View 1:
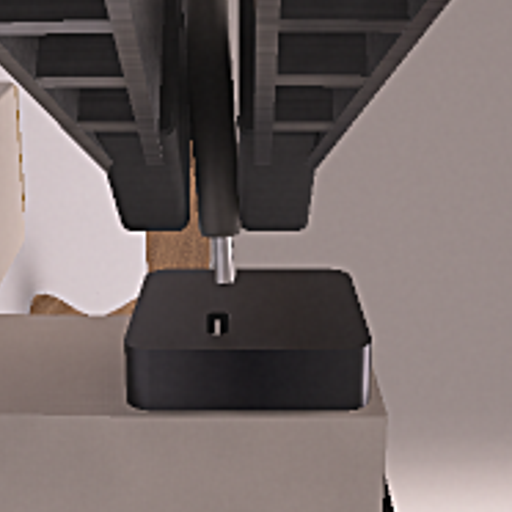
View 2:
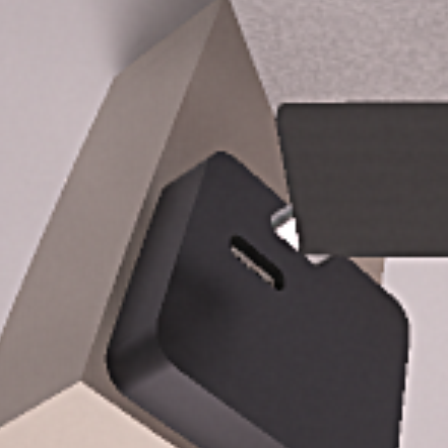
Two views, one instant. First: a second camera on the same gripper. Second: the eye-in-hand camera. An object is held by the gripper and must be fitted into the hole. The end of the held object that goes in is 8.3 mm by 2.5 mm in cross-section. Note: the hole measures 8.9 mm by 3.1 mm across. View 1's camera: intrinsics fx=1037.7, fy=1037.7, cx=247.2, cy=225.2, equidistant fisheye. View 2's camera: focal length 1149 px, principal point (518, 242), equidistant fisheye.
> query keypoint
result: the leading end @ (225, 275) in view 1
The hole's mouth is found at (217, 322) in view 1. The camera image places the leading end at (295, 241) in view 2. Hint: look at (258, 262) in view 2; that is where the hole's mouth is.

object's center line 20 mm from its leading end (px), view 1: (214, 124)
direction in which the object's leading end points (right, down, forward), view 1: [0.06, 0.97, 0.25]
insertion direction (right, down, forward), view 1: [0.00, 0.97, 0.24]
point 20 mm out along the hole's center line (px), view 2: (393, 185)
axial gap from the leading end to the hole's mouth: 7 mm
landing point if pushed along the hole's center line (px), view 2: (252, 266)
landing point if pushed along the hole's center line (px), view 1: (225, 324)
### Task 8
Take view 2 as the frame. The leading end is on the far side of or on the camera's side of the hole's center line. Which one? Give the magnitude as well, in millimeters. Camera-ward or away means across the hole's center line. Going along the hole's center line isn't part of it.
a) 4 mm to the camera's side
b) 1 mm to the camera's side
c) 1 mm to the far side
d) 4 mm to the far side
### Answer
b
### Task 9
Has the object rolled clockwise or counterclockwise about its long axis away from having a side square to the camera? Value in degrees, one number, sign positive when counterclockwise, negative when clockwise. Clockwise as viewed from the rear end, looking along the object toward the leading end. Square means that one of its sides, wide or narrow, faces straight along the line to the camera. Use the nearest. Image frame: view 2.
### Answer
30.1
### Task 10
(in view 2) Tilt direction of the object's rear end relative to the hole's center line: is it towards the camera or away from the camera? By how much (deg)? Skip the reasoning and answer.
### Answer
2.7° away
